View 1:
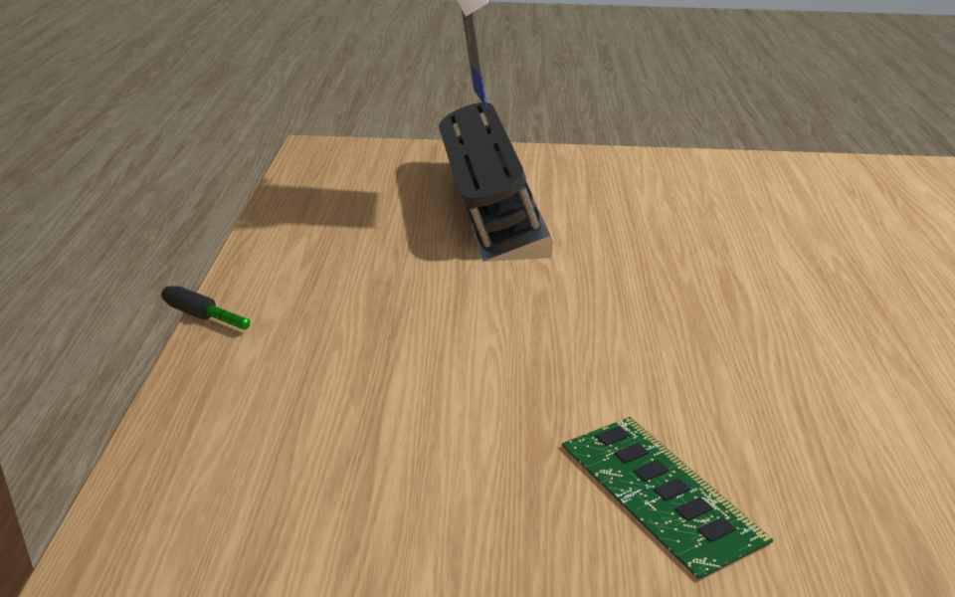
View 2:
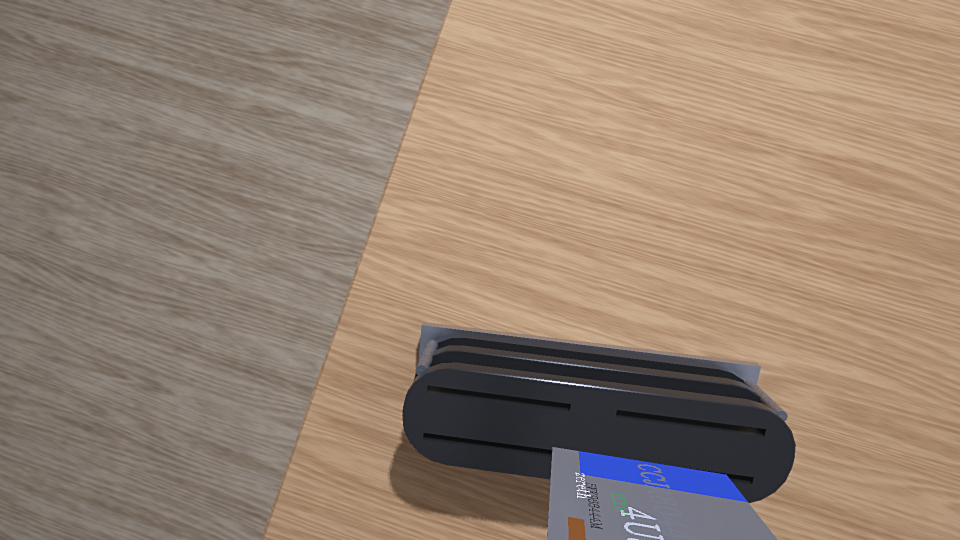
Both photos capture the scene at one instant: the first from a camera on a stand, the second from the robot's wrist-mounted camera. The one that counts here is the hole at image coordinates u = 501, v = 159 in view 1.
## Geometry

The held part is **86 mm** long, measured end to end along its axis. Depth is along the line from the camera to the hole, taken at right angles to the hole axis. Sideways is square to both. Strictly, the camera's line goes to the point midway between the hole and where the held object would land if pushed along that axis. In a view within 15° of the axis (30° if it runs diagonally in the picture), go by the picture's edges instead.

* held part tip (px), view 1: x=480, y=98
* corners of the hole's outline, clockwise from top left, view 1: x=492, y=144, x=497, y=142, x=512, y=176, x=507, y=178
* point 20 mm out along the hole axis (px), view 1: x=491, y=132
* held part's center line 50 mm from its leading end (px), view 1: x=468, y=19
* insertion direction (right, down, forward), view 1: [0.33, 0.78, 0.53]
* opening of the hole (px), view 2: x=690, y=423
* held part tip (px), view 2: x=636, y=461
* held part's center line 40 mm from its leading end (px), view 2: x=659, y=522
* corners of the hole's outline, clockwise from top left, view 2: x=616, y=409, x=766, y=429, x=764, y=436, x=615, y=417
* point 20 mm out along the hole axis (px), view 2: x=709, y=453
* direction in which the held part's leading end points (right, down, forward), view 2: [0.17, 0.00, 0.98]
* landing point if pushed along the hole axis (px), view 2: x=616, y=411
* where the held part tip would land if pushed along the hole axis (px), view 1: x=496, y=142

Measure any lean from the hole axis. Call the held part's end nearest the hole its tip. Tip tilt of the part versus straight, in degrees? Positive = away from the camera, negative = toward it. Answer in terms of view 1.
-7.2°

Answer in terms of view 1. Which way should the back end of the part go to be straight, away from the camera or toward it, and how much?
Toward the camera, 7.2 degrees.

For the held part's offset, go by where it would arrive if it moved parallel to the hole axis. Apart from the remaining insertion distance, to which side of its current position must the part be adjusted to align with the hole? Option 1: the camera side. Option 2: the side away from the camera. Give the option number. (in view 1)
1

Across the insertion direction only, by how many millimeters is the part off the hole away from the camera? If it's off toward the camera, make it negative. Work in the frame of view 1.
+28.1 mm

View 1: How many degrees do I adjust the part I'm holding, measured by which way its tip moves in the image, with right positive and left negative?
11.7°

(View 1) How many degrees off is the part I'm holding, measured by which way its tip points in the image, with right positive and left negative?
-11.7°

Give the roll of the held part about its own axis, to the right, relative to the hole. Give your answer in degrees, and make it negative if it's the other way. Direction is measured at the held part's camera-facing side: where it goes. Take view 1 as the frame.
1.6

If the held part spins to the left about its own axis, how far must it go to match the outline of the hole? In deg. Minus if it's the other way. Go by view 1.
1.6

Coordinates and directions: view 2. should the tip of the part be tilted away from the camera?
no

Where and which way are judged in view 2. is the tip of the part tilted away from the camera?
yes
